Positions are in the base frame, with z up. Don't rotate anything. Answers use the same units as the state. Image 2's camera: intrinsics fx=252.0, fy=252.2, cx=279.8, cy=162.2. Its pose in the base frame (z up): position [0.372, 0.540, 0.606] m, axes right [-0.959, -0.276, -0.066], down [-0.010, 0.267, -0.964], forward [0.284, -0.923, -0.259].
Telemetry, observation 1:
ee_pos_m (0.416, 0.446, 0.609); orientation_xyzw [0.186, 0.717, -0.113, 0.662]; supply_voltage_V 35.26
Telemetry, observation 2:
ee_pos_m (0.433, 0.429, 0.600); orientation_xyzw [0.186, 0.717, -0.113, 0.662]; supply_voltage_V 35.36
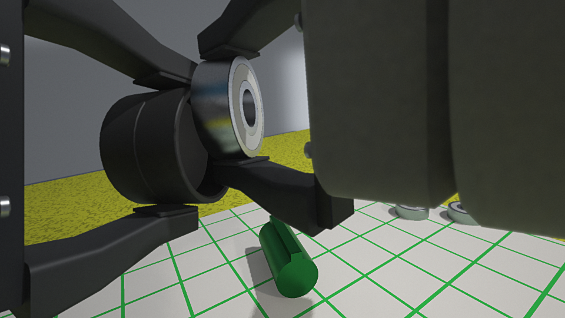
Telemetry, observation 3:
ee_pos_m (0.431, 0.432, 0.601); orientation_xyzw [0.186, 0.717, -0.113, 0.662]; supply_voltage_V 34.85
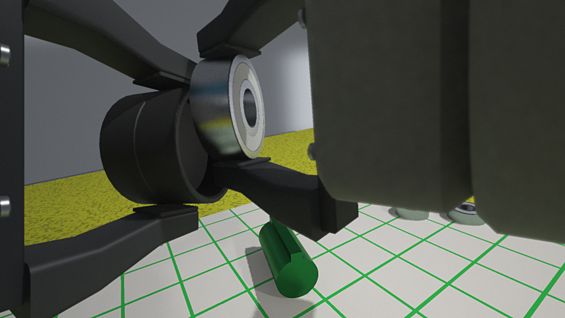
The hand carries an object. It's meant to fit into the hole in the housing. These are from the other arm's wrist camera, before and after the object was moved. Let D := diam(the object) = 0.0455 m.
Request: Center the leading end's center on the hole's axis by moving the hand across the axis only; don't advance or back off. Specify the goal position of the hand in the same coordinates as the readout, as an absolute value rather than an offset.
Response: (0.430, 0.439, 0.587)
